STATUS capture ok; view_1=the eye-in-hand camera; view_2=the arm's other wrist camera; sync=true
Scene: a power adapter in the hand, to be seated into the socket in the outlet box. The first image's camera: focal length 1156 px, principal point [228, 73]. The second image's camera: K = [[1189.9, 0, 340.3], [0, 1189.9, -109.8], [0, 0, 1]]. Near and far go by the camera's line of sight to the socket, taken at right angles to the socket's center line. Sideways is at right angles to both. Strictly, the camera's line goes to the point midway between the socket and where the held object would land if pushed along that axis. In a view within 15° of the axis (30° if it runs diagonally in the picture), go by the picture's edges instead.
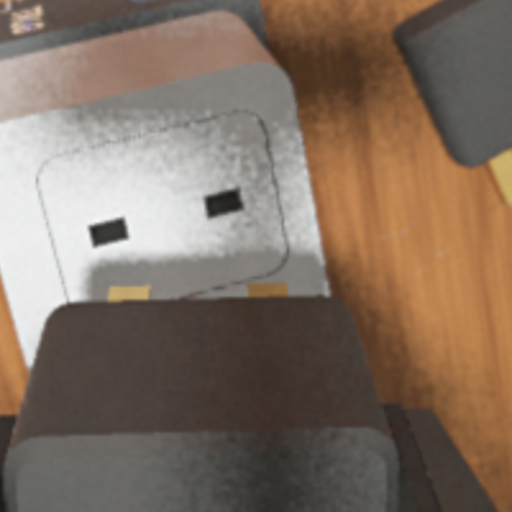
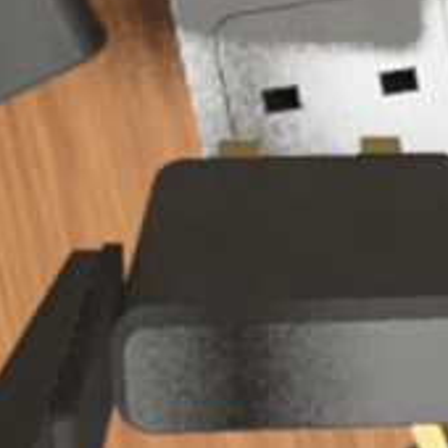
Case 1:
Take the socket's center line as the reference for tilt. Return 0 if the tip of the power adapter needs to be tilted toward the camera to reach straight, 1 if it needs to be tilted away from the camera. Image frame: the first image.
0

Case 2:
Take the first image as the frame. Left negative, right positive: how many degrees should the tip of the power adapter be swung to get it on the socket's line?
-7°

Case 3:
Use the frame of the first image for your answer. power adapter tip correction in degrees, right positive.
-7

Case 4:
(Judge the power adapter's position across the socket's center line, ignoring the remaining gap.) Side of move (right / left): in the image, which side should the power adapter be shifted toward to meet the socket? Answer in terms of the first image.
Left

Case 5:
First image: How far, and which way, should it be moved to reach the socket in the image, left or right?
1 mm left

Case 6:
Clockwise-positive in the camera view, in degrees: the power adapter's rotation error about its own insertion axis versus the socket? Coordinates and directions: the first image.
10°

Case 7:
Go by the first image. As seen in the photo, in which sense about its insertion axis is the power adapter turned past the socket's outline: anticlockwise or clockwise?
clockwise
